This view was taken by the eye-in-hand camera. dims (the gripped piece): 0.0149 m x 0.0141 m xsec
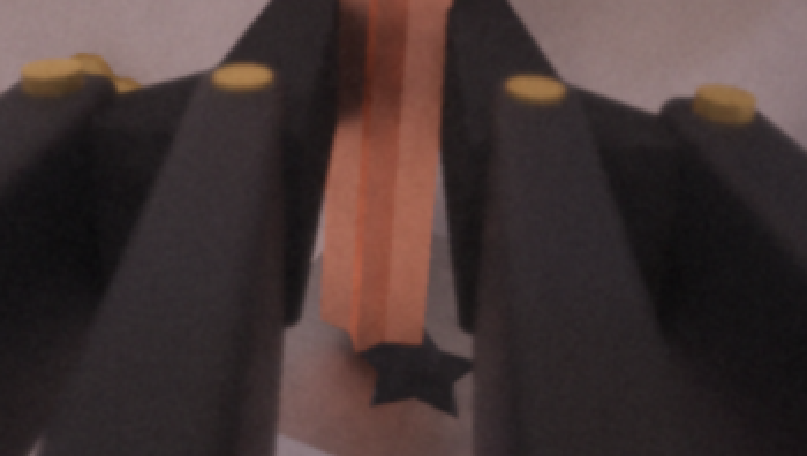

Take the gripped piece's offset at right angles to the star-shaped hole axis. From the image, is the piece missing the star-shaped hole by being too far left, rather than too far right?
Yes

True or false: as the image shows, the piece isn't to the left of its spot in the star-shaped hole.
False

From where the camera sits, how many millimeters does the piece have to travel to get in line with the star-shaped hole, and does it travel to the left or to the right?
6 mm, to the right

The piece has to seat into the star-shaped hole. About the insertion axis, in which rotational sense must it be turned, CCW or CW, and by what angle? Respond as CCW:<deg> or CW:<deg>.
CW:21

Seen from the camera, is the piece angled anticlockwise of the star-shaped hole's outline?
Yes

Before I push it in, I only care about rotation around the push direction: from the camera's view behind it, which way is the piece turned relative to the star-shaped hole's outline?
Counterclockwise

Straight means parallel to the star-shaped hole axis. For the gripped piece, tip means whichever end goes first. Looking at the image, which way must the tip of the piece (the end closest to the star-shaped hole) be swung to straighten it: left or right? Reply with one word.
left

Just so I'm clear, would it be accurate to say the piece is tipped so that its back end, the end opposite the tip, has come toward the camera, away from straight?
No

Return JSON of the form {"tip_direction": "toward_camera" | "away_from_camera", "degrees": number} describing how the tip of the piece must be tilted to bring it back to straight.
{"tip_direction": "away_from_camera", "degrees": 7}

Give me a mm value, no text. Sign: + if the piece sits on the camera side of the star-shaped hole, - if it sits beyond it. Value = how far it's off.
-5

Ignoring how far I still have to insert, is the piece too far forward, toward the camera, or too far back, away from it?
It's too far back.
